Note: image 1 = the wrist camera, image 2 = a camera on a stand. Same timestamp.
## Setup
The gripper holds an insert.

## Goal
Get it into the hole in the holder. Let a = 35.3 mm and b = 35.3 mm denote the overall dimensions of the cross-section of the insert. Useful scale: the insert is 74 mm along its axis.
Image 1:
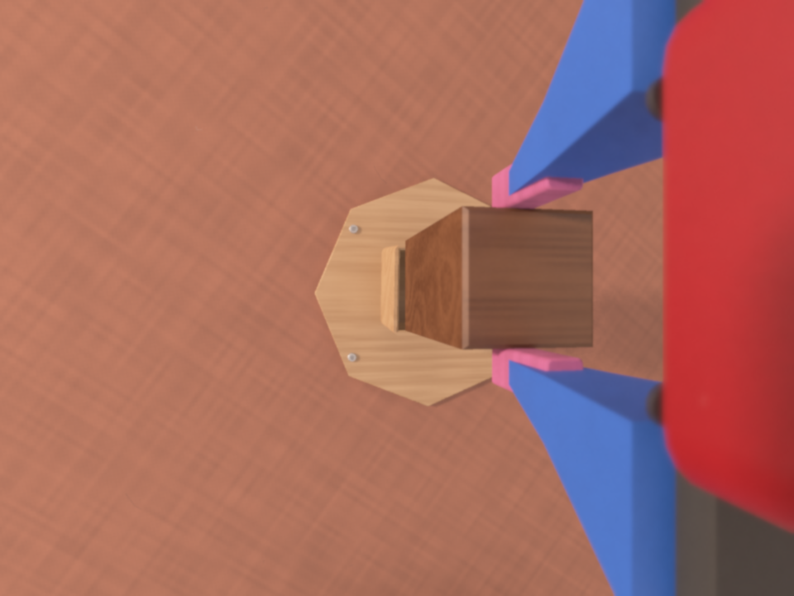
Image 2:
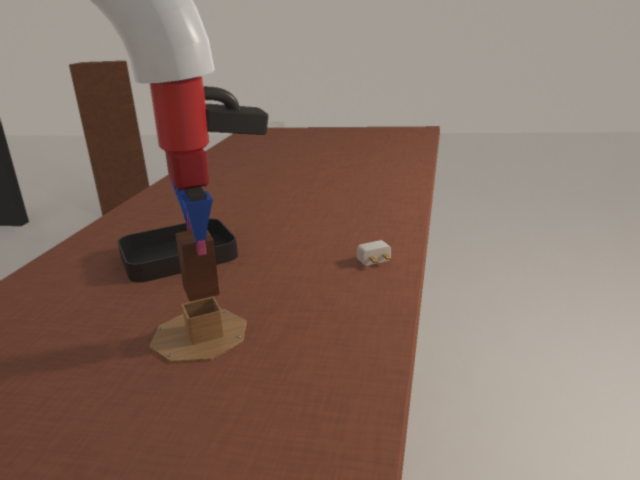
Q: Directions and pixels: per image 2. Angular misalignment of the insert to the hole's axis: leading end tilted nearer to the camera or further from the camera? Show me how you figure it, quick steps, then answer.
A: If it were straight, the insert would be seen about 63° from end-on
It's seen about 59° from end-on
Its rear end leans 63 - 59 = 4° nearer to the camera, so its leading end points further from the camera
Answer: further

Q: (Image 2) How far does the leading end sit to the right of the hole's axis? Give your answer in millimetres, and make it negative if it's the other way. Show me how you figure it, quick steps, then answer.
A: Leading end at (201, 291), hole at (201, 307)
Gap along the axis ≈ 22.5 mm
Pushed straight in, it lands at (203, 308)
Its miss has a component of 2.6 px to the right
Scale that way ≈ 0.85 px/mm
Offset = 2.6 / 0.85 = 3.1 mm
Answer: 3.1

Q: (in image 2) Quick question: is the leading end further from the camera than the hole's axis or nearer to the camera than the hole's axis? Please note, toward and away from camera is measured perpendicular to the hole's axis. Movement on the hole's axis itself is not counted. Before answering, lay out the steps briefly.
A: Image 2: leading end at (201, 291), hole at (201, 307)
Image 1: leading end at (447, 286), hole at (438, 290)
Let g be the gap along the axis, d the offset away from image 2's camera, and s the offset to the right in image 2
s ≈ 3.1 mm
In image 2 it looks 18.4 mm out along the axis: 0.88 g + 0.48 d = 18.4
In image 1 it looks -2.7 mm across the axis (down is positive): 1.0 d + 0.05 s = -2.7
Solving: g = 22.5 mm, d = -2.9 mm
Answer: nearer

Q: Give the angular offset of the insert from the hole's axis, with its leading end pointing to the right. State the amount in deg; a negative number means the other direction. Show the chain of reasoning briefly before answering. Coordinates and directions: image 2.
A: Leading end at (201, 291)
50 mm back along its center line: (196, 254)
If it were straight, that would be at (195, 253)
The difference has a component of 1.1 px to the right
At about 0.89 px/mm, that's 1.1 / 0.89 = 1.2 mm
Its rear end leans asin(1.2 / 50) = 1° that way, so its leading end points to the left
Answer: -1
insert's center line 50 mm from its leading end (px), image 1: (495, 281)
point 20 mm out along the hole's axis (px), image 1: (451, 293)
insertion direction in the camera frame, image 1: [-0.19, -0.08, 0.98]
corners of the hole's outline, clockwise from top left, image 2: (183, 304), (212, 297), (219, 310), (189, 318)
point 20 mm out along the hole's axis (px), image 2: (198, 292)
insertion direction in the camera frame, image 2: [0.05, 0.92, 0.39]
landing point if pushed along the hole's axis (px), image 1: (432, 283)

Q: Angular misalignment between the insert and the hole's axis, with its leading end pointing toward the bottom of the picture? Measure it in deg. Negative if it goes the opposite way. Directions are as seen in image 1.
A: 4

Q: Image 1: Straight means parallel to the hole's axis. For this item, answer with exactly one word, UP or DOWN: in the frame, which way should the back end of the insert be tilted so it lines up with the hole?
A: DOWN
